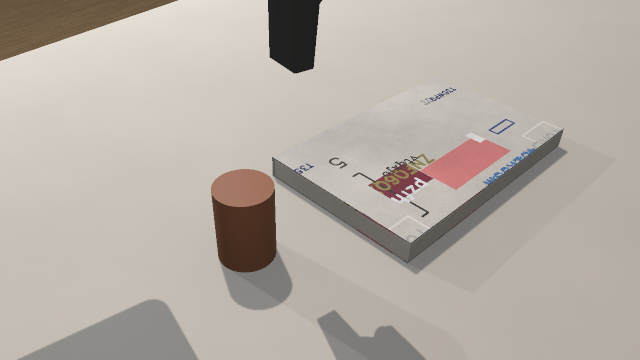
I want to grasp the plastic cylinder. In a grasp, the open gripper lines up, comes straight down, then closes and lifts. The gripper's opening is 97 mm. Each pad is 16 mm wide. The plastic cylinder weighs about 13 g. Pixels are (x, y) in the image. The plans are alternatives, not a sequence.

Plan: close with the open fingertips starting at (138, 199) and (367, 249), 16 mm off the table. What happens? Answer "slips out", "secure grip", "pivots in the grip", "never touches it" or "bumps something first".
secure grip

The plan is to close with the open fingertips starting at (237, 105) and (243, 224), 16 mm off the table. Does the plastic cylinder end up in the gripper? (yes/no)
no

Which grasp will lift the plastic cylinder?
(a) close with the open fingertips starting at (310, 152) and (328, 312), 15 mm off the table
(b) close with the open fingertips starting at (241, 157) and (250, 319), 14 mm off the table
(b)
